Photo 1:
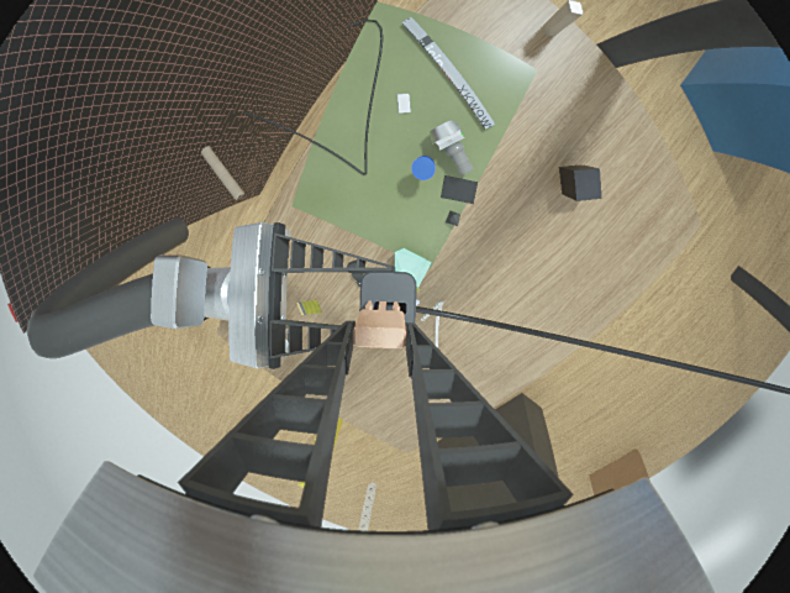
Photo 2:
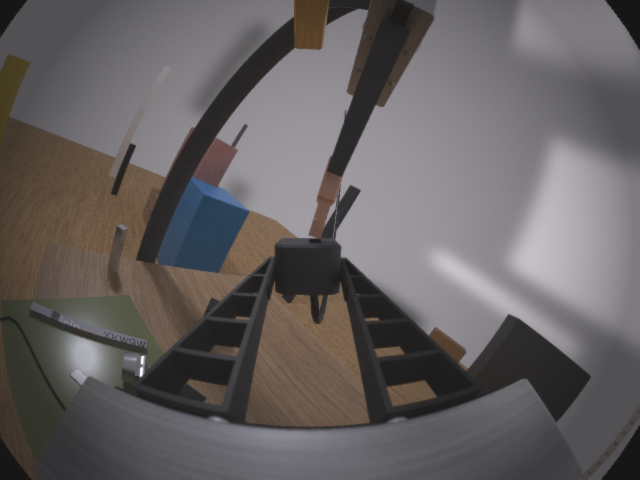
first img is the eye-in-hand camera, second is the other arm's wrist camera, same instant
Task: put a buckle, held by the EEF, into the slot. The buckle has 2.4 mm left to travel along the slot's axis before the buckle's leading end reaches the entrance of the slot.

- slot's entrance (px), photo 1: (390, 308)
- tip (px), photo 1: (382, 306)
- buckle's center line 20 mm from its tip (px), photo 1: (381, 319)
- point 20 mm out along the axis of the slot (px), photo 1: (386, 309)
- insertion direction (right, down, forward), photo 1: [0.08, 0.02, 1.00]
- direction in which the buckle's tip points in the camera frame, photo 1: [0.01, -0.27, 0.96]
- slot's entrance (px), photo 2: (315, 240)
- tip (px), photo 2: (313, 236)
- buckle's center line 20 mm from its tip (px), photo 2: (325, 199)
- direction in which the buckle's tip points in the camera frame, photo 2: [-0.30, 0.95, 0.01]
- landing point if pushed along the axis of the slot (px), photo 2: (313, 241)
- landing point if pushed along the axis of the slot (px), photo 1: (383, 306)
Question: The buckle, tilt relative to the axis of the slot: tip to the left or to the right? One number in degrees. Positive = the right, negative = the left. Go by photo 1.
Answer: -4
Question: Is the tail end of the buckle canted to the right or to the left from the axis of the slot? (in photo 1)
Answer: right
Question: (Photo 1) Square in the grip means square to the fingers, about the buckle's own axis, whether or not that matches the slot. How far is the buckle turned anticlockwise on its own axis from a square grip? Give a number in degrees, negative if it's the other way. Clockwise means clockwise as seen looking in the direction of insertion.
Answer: 0
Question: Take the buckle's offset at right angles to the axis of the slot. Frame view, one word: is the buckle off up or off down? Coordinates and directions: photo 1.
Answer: up
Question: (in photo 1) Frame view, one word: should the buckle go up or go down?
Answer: down
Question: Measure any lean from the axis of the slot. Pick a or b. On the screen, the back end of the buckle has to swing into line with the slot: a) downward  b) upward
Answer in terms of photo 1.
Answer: b
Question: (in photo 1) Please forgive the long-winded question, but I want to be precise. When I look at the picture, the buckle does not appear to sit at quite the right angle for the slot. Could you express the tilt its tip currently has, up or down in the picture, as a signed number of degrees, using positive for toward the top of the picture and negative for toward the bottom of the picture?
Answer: +17°
